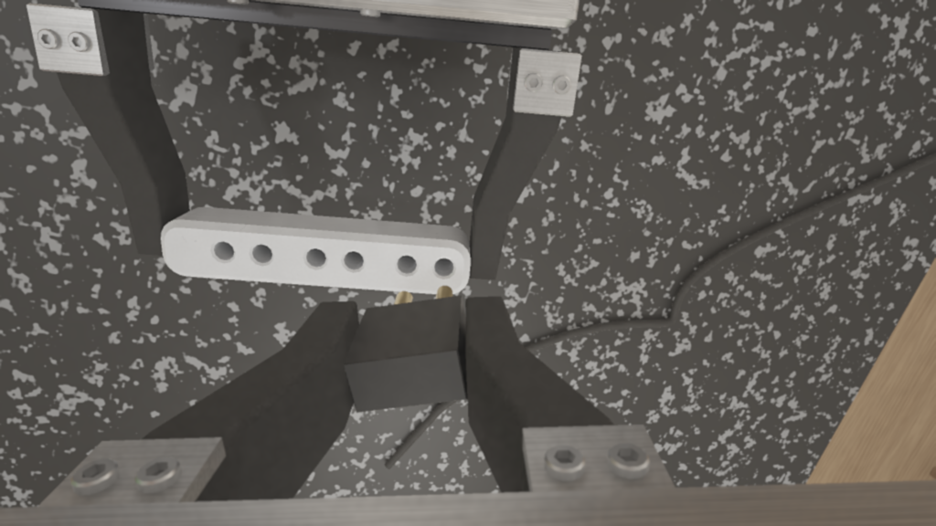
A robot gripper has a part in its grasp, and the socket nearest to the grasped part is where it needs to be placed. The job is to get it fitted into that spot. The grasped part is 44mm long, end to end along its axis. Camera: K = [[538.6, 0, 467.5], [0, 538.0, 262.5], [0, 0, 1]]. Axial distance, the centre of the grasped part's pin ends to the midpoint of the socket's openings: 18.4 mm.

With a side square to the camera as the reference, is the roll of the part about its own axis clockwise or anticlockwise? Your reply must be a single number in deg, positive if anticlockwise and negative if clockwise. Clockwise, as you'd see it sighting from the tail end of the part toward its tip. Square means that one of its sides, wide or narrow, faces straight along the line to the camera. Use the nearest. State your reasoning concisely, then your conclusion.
Across its tip, its midline runs from [397, 299] to [452, 291]
Square to the camera, that would run from [396, 289] to [452, 301]
So it's rolled about 22° anticlockwise
Answer: 22
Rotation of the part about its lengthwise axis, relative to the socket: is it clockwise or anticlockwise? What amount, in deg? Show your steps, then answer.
Across its tip, its midline runs from [397, 299] to [452, 291]
Matched to the socket, that would run from [396, 292] to [452, 297]
So it's rolled about 14° anticlockwise
Answer: Anticlockwise, 14 deg
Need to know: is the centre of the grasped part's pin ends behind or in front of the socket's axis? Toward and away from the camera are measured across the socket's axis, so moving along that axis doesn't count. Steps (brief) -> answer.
Tip at [424, 295], socket at [425, 266]
Gap along the axis ≈ 18.4 mm
Pushed straight in, it lands at [428, 272]
Its miss has a component of 5.5 px away from the viewer
Scale that way ≈ 2.89 px/mm
Offset = 5.5 / 2.89 = 1.9 mm
Answer: Behind
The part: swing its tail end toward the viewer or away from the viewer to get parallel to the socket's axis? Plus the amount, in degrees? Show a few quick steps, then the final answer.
If it were straight, the part would be seen about 24° from end-on
It's seen about 26° from end-on
Its tail end leans 26 - 24 = 2° away from the viewer, so its tip points toward the viewer
Answer: Toward, 2 deg
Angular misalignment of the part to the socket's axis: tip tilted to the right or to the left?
Right
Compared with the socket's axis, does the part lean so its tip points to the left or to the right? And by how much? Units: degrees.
Right, 2 deg
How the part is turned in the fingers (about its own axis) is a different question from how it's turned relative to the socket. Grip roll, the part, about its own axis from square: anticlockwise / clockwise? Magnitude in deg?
Anticlockwise, 7 deg
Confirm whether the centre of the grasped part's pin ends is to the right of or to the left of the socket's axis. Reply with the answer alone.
Right
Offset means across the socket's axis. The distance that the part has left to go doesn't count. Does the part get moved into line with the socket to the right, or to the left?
left
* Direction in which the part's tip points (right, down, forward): [0.02, -0.38, 0.93]
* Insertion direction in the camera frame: [-0.01, -0.34, 0.94]
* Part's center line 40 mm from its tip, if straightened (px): [413, 367]
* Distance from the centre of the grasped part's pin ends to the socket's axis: 2.3 mm
